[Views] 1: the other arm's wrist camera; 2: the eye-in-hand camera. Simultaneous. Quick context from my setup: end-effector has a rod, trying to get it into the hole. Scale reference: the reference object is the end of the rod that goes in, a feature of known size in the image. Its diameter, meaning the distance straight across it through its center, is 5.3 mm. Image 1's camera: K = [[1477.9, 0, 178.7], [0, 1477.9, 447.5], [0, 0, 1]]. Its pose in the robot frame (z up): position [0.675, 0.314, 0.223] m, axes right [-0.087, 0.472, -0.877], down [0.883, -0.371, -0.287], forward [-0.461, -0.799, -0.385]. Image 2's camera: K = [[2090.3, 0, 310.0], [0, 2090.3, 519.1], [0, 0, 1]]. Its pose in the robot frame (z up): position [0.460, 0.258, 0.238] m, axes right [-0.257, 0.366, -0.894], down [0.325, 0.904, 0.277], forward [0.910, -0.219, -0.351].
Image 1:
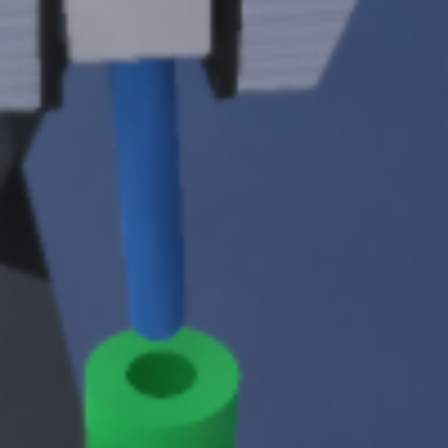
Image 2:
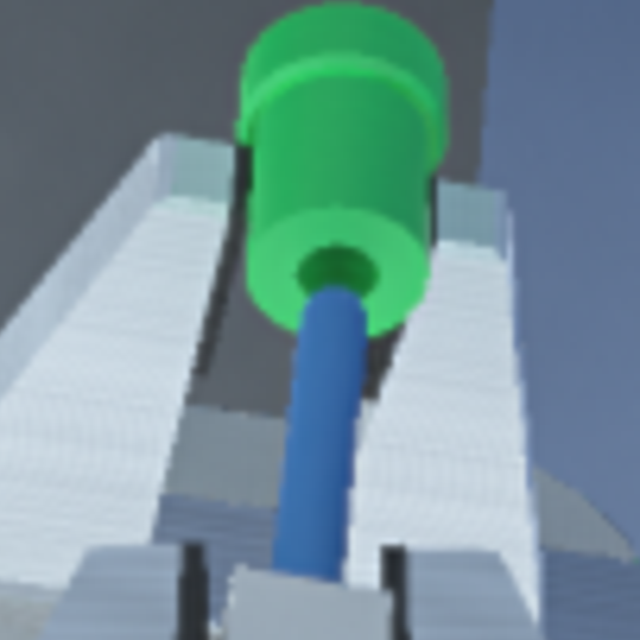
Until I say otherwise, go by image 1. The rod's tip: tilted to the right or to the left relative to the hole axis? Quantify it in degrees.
3 deg right

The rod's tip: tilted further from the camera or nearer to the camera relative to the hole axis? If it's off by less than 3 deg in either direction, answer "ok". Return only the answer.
ok

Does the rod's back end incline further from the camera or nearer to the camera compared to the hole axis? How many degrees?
0 deg

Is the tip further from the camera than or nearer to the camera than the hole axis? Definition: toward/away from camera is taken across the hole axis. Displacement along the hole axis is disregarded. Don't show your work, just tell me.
Further

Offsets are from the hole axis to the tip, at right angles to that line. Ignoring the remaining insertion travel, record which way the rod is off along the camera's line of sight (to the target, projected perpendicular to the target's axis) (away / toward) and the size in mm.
Away, 1.3 mm
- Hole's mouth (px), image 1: (161, 374)
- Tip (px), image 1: (158, 333)
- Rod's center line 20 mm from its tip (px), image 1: (147, 150)
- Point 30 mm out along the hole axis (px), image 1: (162, 92)
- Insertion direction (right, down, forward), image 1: [-0.01, 0.72, 0.70]
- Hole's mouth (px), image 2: (337, 275)
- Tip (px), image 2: (336, 298)
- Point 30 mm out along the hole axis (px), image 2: (328, 574)
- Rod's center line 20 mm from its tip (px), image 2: (316, 494)
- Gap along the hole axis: 0.39 cm
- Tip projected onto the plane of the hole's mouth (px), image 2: (337, 263)
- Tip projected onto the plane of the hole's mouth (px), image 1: (158, 365)
